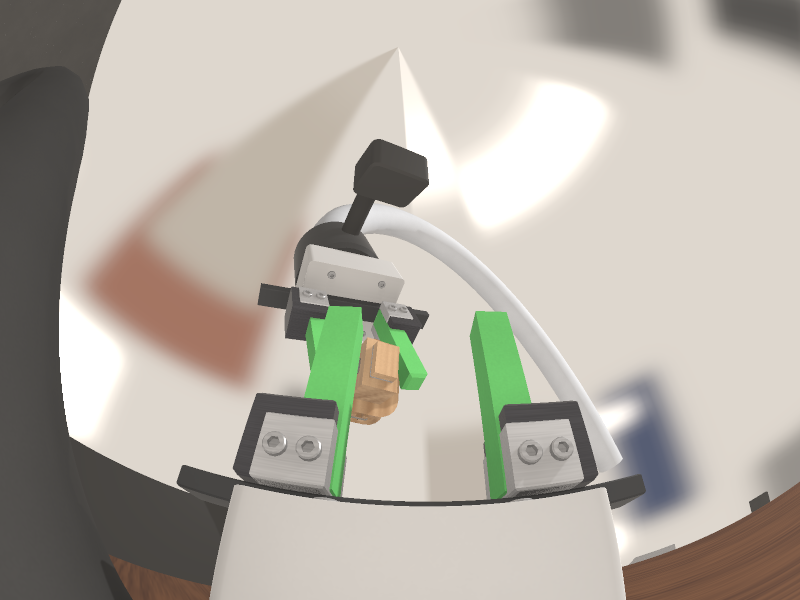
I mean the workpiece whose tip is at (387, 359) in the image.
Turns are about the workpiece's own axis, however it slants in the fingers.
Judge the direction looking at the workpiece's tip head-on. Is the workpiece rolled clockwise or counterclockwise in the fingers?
clockwise

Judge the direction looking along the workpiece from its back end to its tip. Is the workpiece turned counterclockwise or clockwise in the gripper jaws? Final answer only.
counterclockwise

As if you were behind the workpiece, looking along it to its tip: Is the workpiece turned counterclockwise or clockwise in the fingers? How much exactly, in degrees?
counterclockwise, 12 degrees
